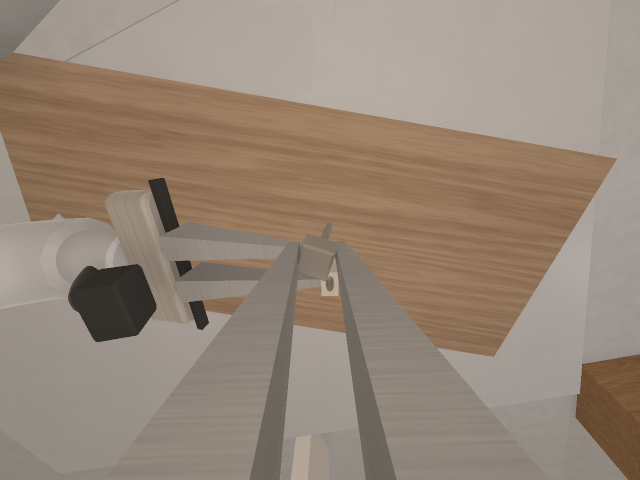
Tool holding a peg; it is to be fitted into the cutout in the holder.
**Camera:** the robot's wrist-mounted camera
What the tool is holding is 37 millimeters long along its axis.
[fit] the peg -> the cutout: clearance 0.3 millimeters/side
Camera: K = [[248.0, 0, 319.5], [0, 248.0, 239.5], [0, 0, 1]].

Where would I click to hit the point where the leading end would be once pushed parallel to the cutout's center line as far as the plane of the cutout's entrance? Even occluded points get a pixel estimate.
[327, 229]

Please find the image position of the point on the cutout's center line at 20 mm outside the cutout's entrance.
[332, 305]

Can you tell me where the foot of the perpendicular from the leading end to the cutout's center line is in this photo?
[329, 285]

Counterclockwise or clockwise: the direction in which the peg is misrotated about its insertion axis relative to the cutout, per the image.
clockwise

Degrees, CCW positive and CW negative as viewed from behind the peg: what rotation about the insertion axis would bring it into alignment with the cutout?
16°

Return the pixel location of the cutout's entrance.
[329, 284]

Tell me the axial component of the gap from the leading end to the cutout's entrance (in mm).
0.6

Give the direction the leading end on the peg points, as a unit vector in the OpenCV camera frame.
[0.18, -0.40, 0.90]

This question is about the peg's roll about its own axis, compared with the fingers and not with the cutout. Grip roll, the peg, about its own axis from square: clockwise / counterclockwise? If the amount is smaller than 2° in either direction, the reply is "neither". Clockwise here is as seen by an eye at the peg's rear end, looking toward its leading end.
Clockwise

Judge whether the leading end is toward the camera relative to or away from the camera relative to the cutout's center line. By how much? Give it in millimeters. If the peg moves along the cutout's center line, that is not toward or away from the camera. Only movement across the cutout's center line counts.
34.6 mm toward

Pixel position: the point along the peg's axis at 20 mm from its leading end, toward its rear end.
[321, 245]

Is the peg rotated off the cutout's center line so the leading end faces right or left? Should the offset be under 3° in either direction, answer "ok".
Right

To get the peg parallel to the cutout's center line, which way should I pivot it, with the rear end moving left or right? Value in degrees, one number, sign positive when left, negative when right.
-11

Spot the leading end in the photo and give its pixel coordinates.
[327, 230]
